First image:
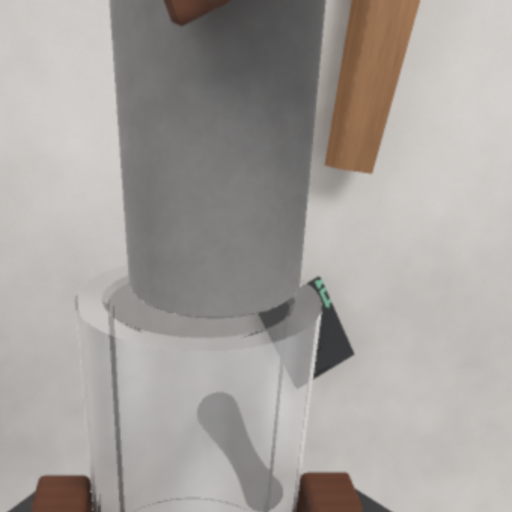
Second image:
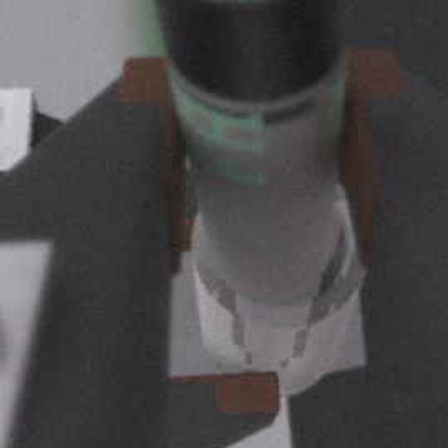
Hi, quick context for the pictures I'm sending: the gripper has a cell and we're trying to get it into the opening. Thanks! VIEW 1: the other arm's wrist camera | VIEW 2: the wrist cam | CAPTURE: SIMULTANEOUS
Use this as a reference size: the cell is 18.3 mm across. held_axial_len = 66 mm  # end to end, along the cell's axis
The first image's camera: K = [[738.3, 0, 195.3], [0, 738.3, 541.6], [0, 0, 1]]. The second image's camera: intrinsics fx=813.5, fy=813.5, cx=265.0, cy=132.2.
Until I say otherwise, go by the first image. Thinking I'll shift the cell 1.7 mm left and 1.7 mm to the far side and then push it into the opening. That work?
No. Tilt the cell's rear end 4° to the far side, pivoting on its tip. Then make that move, and push it straight in.
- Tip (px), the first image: [214, 282]
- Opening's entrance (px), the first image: [198, 297]
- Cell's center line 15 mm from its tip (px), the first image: [216, 126]
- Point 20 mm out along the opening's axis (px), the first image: [202, 88]
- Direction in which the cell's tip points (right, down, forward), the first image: [0.01, 0.74, 0.68]
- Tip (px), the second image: [270, 244]
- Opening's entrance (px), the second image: [280, 240]
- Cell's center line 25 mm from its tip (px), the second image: [264, 159]
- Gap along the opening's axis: 2.4 mm
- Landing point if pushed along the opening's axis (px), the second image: [269, 250]
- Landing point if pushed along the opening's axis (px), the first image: [213, 304]
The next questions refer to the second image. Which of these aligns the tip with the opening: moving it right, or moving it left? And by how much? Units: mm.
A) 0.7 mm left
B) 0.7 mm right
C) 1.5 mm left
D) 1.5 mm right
D
